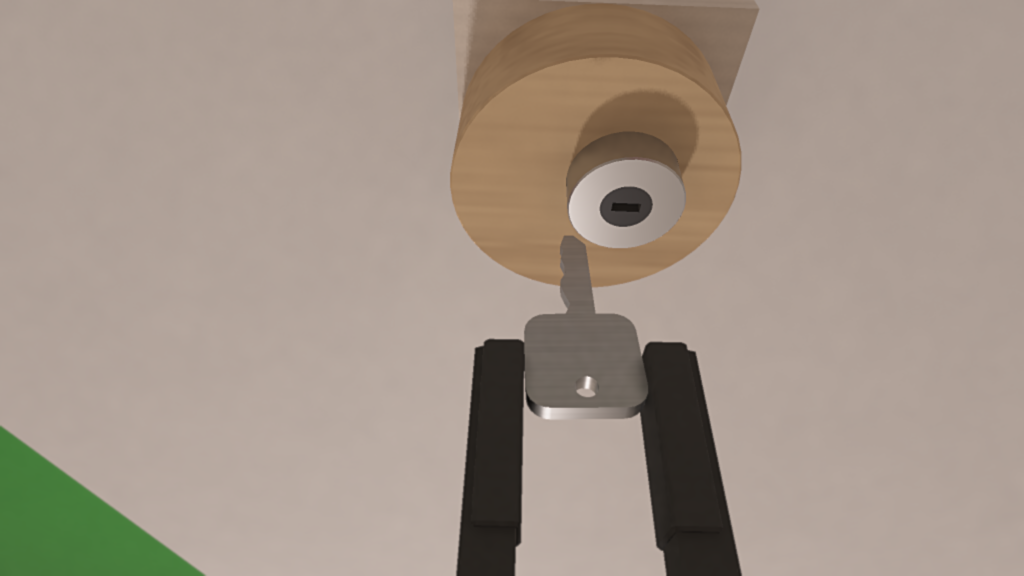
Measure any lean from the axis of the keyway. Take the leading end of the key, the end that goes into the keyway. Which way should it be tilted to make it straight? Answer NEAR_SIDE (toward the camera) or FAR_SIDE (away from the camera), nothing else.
NEAR_SIDE
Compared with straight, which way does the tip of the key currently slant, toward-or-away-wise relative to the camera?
Away from the camera
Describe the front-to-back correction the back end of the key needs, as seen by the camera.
Leaning away from the camera
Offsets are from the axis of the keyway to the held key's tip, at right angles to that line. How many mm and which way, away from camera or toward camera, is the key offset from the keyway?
7 mm toward the camera.
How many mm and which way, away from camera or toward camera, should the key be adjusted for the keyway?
7 mm away from the camera.
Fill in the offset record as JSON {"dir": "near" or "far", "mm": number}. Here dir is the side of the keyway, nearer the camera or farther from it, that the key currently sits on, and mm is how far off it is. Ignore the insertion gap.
{"dir": "near", "mm": 7}
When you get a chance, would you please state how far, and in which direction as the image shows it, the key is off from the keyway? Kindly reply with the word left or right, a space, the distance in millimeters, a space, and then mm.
left 14 mm
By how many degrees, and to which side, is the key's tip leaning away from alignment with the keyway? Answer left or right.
3 degrees, left
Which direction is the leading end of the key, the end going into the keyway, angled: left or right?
left
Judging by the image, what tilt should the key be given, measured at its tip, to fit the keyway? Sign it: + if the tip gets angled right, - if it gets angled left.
3°
